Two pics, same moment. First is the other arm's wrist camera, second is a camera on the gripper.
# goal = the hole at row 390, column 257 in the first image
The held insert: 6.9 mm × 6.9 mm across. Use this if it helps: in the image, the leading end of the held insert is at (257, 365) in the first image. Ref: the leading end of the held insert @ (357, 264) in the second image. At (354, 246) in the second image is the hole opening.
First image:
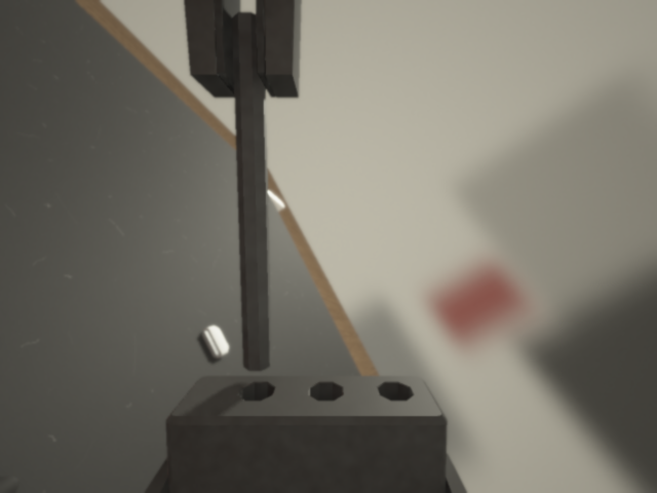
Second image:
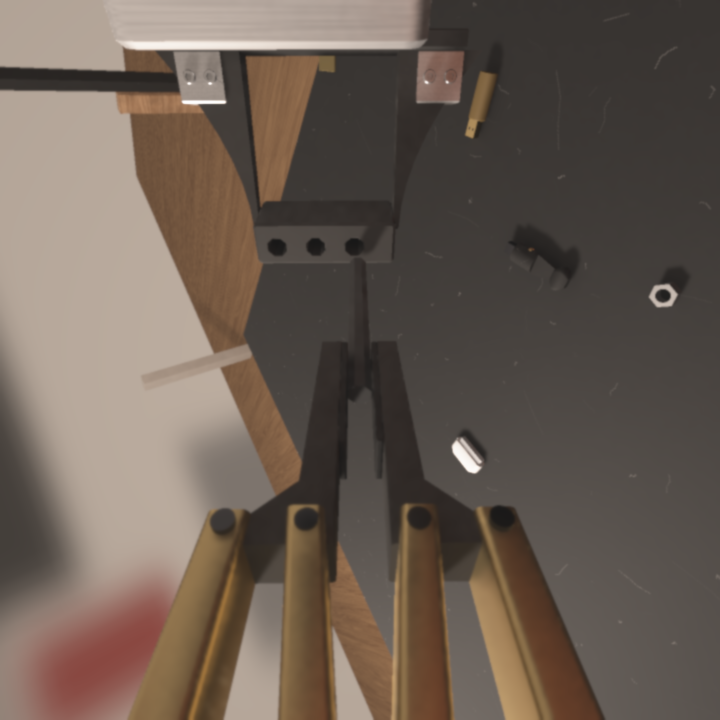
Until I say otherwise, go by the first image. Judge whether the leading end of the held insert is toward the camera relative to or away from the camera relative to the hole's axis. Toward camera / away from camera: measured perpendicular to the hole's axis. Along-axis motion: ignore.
away
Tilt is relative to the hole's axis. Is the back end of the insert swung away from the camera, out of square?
No
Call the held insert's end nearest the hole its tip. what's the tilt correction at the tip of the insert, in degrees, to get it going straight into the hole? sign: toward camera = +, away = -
+2°
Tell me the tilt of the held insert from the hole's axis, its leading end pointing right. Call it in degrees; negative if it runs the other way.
+1
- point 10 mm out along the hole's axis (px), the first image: (256, 350)
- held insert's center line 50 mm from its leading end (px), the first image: (252, 172)
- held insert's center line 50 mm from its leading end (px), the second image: (358, 326)
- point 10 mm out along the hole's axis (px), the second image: (354, 257)
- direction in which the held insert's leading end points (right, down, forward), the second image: [-0.01, -0.61, 0.79]
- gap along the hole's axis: 3.1 mm
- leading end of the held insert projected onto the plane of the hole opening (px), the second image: (357, 261)
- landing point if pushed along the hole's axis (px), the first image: (257, 376)
